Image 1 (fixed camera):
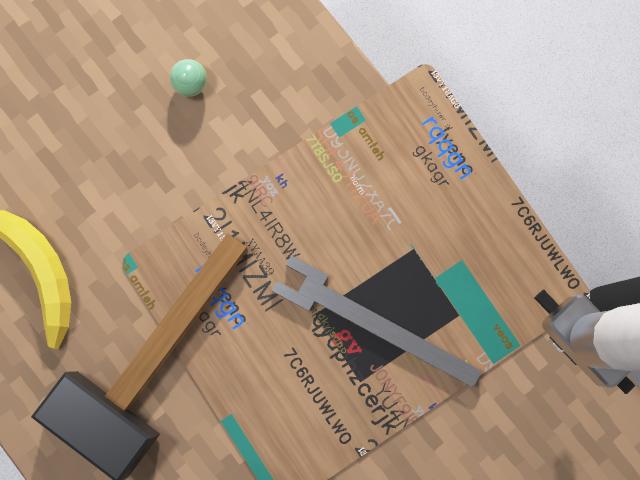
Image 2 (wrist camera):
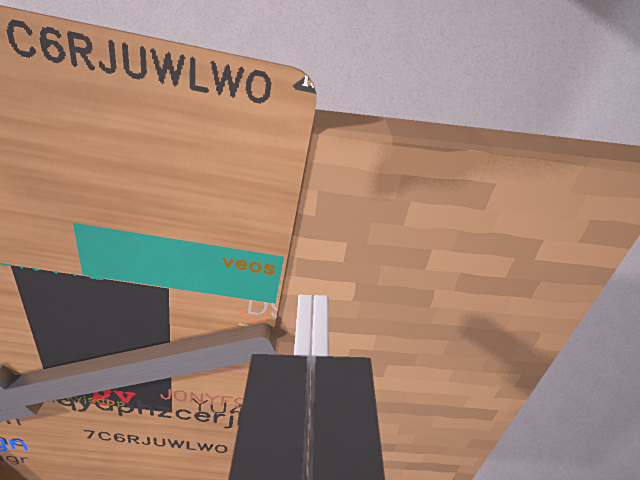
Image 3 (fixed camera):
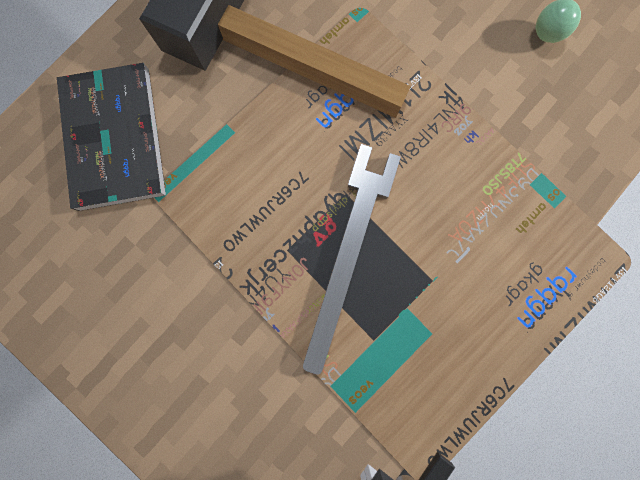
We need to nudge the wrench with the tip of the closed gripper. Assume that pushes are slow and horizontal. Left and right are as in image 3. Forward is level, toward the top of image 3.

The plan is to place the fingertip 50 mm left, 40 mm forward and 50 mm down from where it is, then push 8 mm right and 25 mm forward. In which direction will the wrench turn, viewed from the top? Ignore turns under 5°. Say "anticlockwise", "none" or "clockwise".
none
